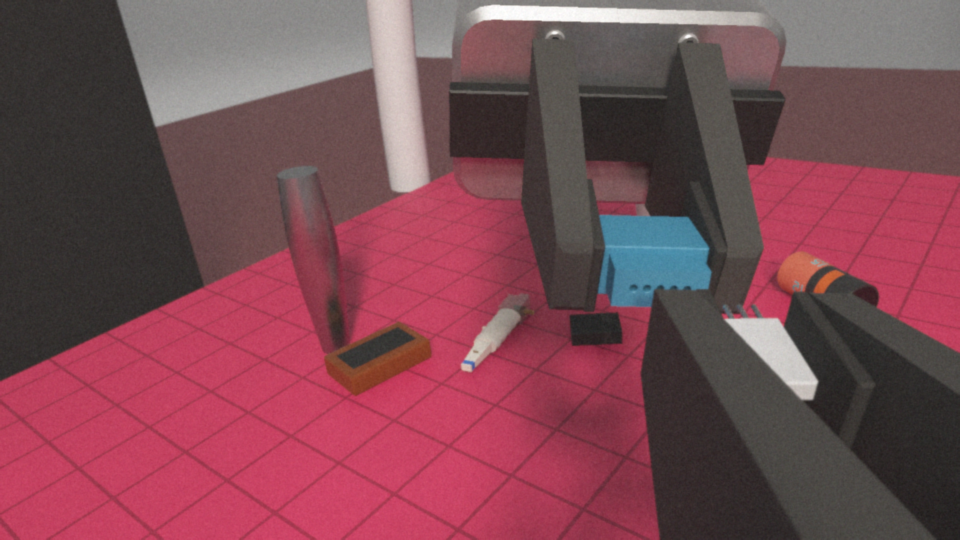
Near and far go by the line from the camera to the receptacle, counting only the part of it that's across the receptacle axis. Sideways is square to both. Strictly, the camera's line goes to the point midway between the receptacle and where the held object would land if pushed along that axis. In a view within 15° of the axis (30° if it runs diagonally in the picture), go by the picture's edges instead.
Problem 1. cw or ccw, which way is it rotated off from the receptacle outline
ccw
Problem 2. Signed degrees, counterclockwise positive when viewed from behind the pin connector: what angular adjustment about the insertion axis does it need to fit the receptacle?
-3
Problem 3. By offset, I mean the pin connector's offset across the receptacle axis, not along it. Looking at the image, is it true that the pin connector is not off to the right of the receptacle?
No
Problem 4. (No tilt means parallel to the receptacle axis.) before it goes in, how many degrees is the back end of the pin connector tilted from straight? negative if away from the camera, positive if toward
-3°
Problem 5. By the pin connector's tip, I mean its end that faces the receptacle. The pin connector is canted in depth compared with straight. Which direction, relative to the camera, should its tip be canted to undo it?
Away from the camera
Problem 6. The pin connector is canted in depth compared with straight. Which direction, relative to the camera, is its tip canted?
Toward the camera
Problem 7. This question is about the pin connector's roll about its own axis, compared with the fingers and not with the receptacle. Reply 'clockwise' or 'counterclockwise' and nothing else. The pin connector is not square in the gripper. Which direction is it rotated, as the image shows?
counterclockwise
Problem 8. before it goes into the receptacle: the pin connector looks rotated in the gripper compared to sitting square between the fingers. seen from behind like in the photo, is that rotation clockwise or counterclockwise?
counterclockwise
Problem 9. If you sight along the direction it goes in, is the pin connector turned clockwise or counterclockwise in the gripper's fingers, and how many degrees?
Counterclockwise, 3 degrees
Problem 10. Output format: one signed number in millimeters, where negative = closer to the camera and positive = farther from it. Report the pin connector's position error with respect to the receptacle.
6.3
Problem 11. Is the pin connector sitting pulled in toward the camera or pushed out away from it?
Pushed out away from the camera, 6.3 mm.
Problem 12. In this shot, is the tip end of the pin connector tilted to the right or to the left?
It's tilted to the right.
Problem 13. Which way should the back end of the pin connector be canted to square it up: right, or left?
It should be canted right.
